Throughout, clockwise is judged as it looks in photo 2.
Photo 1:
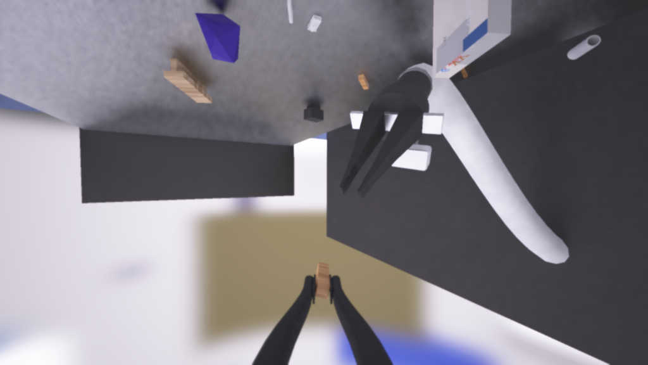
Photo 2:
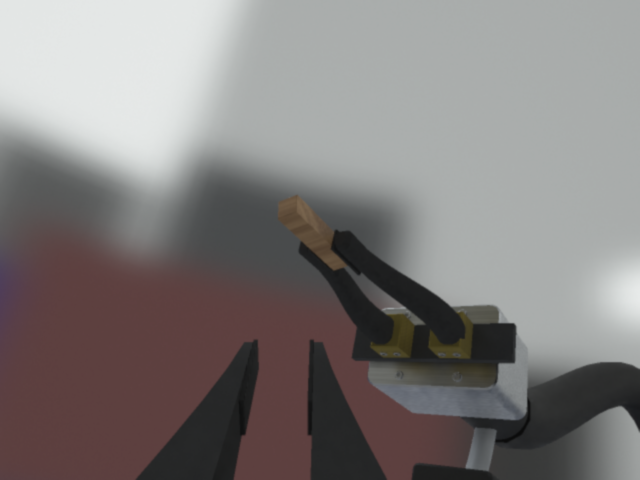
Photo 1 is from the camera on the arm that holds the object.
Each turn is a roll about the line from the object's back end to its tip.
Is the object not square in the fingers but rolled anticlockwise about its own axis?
Yes

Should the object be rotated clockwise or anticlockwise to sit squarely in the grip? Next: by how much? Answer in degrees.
Clockwise, 14°
